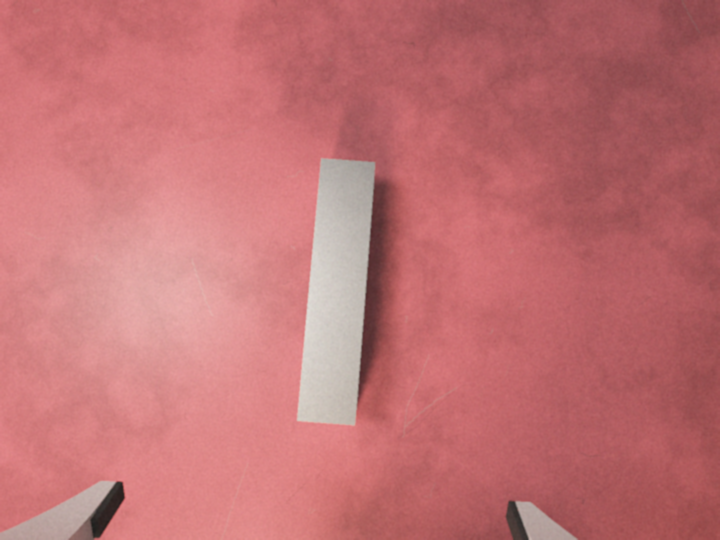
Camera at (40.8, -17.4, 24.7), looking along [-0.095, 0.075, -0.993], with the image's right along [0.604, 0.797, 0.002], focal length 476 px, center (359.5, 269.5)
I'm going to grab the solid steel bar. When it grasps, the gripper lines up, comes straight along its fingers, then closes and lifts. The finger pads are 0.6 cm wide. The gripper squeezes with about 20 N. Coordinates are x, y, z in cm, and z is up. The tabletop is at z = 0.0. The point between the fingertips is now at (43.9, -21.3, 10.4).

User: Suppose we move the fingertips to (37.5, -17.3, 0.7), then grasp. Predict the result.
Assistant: It's held firmly, and lifts cleanly.
